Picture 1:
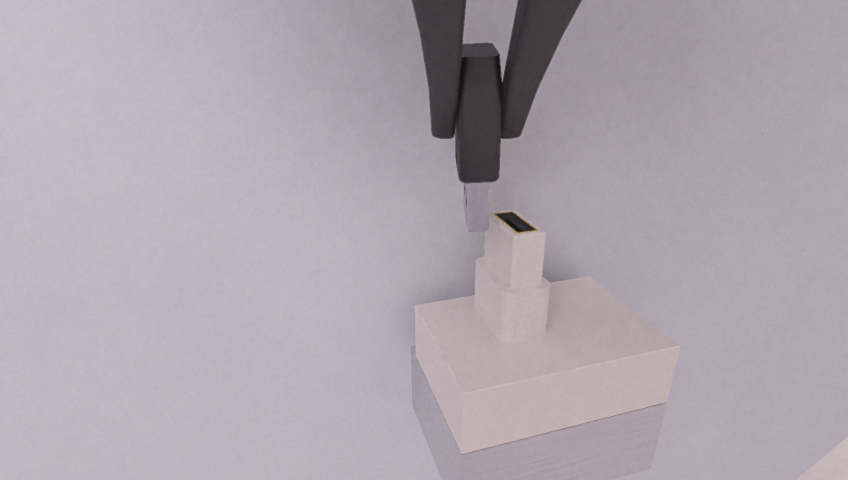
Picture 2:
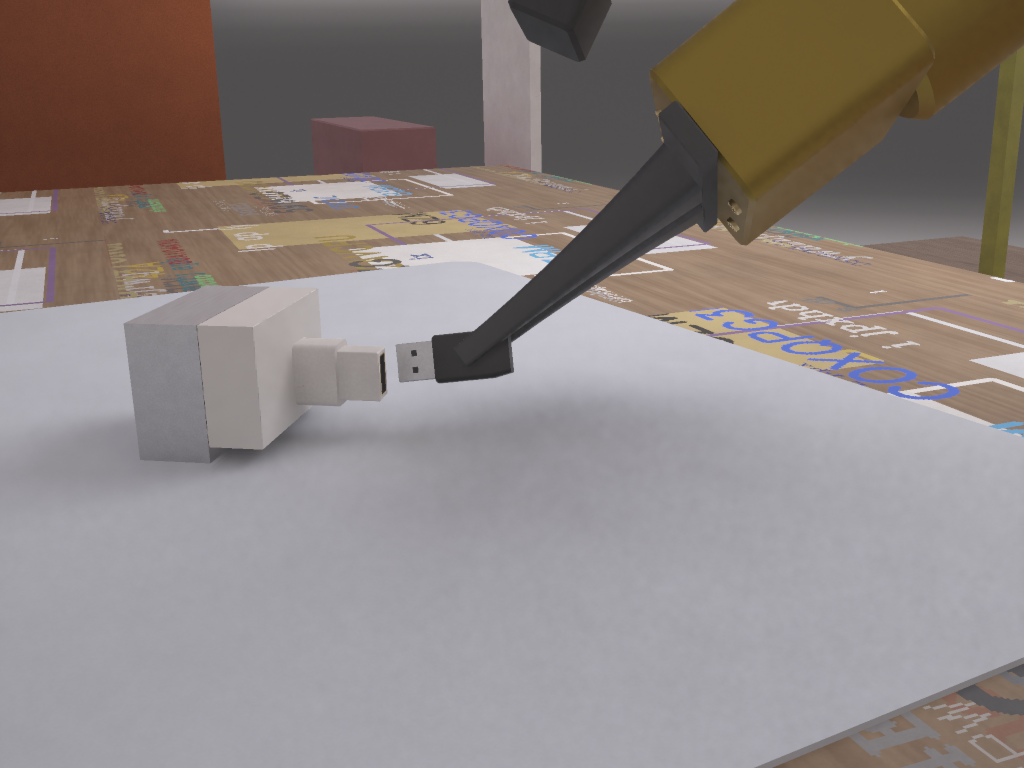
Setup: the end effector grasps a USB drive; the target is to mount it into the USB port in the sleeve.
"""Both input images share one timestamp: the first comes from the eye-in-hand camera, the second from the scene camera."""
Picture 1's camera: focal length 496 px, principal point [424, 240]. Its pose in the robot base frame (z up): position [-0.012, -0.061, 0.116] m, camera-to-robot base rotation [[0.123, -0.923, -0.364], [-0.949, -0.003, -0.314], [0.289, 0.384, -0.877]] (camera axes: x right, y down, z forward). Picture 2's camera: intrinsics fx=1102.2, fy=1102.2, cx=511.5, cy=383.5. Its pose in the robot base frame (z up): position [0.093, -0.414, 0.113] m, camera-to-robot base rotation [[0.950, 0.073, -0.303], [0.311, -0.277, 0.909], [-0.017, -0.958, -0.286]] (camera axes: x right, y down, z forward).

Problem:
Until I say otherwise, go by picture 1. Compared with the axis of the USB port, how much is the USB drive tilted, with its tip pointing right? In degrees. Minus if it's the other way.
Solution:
+1

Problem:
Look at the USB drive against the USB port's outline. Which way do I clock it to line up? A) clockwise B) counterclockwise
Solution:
B

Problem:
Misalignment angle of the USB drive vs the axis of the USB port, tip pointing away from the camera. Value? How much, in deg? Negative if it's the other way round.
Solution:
+8

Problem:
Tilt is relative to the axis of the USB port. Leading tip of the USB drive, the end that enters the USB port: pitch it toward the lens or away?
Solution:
Toward the lens

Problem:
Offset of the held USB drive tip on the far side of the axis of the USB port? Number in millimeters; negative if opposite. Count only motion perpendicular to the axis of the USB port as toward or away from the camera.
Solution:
-4.9
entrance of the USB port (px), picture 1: [514, 221]
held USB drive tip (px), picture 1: [475, 218]
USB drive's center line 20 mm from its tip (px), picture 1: [476, 132]
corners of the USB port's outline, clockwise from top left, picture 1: [494, 214], [512, 211], [536, 230], [517, 232]
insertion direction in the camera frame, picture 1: [0.01, 0.91, 0.40]
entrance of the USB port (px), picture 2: [382, 373]
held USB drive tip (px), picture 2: [398, 363]
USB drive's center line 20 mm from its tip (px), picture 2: [460, 357]
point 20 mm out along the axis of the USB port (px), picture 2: [446, 375]
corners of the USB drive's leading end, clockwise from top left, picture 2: [395, 344], [398, 344], [402, 382], [398, 382]
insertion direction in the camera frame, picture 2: [-0.98, -0.03, 0.17]
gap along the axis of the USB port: 2.3 mm
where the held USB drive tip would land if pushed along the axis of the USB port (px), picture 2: [391, 363]
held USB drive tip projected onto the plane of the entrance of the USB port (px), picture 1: [475, 227]

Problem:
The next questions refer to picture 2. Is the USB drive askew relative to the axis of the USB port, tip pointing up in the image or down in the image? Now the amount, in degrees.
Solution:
8 degrees down

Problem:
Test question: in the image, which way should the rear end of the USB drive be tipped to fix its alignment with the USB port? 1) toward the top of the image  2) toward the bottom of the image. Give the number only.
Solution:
2

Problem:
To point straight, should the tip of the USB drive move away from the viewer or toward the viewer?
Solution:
away
